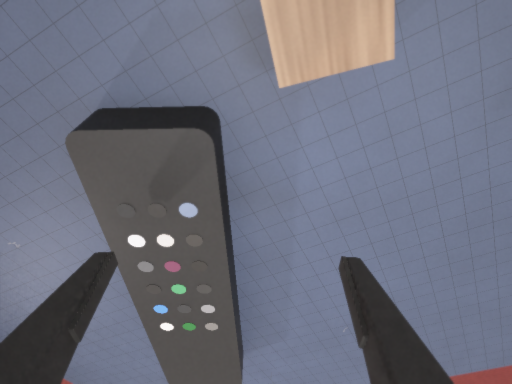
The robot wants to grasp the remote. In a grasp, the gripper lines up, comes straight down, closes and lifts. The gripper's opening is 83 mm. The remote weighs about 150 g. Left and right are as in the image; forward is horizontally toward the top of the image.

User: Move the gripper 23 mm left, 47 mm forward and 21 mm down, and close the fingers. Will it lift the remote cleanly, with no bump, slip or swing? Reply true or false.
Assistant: false

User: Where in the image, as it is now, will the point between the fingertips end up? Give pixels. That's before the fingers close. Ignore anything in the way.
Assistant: (159, 116)

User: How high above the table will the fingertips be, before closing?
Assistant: 11 mm

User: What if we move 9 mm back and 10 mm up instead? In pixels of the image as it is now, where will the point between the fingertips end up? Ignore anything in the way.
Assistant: (226, 297)

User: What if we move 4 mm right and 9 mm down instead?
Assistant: (239, 243)
